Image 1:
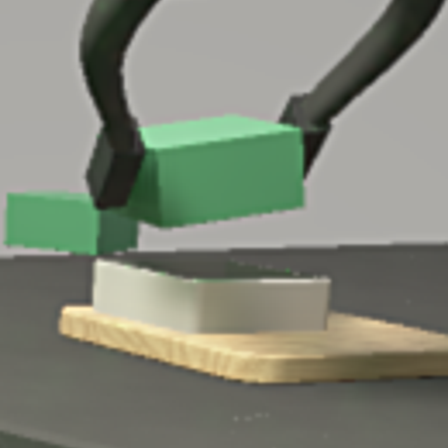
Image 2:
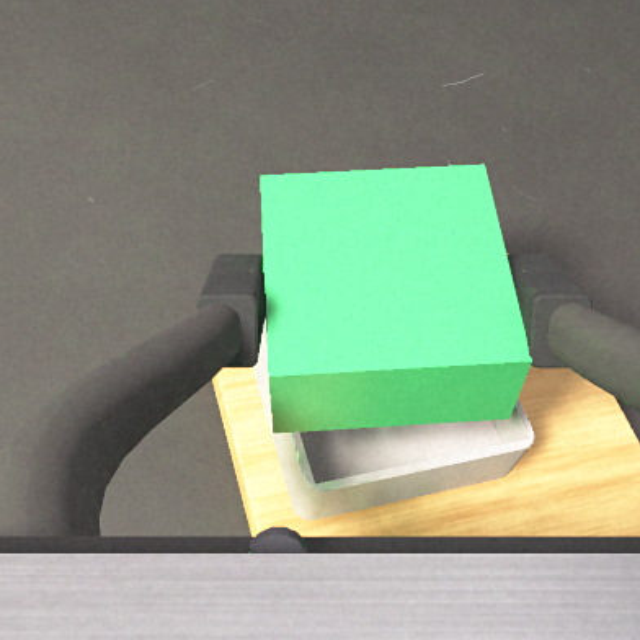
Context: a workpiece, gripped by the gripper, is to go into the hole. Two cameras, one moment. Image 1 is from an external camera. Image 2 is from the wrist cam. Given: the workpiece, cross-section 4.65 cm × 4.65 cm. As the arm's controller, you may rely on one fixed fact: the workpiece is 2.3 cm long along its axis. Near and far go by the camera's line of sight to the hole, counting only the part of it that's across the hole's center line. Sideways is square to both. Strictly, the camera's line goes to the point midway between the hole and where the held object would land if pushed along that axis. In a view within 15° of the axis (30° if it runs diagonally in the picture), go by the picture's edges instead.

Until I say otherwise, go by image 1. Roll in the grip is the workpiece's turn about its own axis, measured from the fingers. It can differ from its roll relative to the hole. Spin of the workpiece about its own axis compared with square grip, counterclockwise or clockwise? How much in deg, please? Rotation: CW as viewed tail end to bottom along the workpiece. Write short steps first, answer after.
Across its bottom, its midline runs from [131, 219] to [270, 198]
Square in the fingers, that would run from [129, 218] to [272, 199]
So it's rolled about 4° counterclockwise
=> 4° counterclockwise

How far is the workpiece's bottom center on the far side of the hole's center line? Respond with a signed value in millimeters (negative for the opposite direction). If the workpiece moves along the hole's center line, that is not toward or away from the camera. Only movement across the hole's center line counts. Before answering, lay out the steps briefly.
Image 1: bottom at [201, 208], hole at [212, 269]
Image 2: bottom at [378, 325], hole at [388, 360]
Let g be the gap along the axis, d the offset away from image 1's camera, and s the offset to the right in image 1
s ≈ -4.9 mm
In image 1 it looks 18.0 mm out along the axis: 1.0 g + 0.09 d = 18.0
In image 2 it looks 5.9 mm out along the axis: 0.57 g + 0.82 d + 0.02 s = 5.9
Solving: g = 18.5 mm, d = -5.5 mm
=> -5.5

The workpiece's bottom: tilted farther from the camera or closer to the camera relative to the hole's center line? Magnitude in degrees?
6° farther

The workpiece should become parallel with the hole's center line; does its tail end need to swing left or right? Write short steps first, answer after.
Bottom at [201, 208]
20 mm back along its center line: [197, 142]
If it were straight, that would be at [206, 141]
The difference has a component of 9.2 px left
At about 3.32 px/mm, that's 9.2 / 3.32 = 2.8 mm
Its tail end leans asin(2.8 / 20) = 8° that way, so its bottom points right
=> Right

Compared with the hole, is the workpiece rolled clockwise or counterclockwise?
Clockwise
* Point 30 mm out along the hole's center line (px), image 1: [220, 170]
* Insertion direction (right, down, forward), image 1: [-0.06, 0.96, 0.27]
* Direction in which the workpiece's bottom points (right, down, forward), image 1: [0.08, 0.93, 0.36]
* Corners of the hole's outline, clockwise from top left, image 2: [254, 287], [447, 260], [530, 438], [315, 484]
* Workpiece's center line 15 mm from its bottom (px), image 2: [383, 285]
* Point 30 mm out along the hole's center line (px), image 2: [421, 283]
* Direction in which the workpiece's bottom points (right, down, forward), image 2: [0.00, 0.60, 0.80]
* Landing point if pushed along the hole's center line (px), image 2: [360, 370]
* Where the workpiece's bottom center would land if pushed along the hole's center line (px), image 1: [196, 270]

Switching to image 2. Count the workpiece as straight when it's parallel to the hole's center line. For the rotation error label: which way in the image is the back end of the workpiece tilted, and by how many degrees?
Left, 8°

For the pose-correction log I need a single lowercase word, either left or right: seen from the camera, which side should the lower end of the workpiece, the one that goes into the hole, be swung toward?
left
